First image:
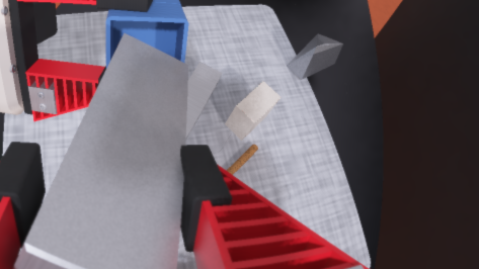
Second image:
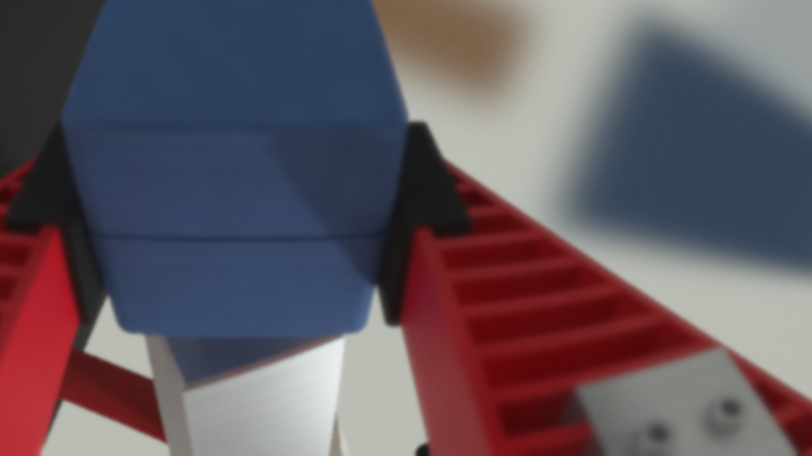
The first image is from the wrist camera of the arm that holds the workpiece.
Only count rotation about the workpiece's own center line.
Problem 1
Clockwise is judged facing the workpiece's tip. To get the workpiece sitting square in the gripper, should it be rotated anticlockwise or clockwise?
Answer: clockwise

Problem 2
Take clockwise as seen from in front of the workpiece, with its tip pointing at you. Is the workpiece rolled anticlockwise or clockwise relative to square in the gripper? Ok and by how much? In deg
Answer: anticlockwise, 23 degrees

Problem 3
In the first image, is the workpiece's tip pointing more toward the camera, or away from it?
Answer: away

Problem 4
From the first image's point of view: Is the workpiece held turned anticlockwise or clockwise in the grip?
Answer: clockwise
